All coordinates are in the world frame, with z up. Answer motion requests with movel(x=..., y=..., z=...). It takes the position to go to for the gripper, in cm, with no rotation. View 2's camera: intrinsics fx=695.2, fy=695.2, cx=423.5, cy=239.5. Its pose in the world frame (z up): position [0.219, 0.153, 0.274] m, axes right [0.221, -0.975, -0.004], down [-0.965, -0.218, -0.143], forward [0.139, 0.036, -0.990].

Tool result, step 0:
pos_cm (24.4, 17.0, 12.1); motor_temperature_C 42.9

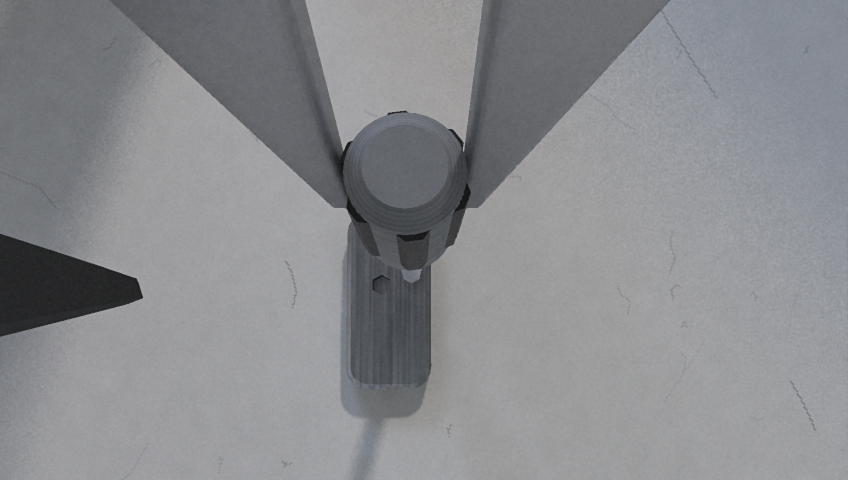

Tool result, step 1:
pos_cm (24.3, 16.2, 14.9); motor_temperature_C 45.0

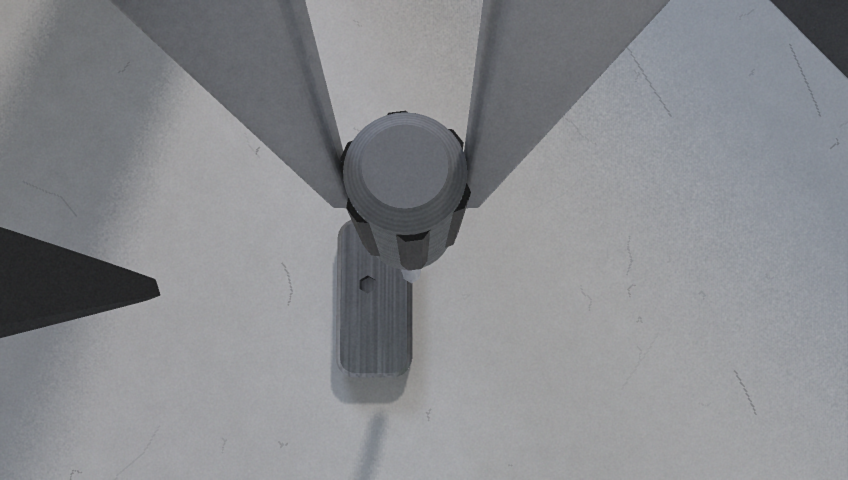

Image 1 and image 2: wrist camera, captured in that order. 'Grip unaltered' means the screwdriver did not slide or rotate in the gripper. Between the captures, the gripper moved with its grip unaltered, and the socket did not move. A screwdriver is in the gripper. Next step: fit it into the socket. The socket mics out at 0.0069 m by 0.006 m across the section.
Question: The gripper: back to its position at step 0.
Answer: movel(x=24.4, y=17.0, z=12.1)
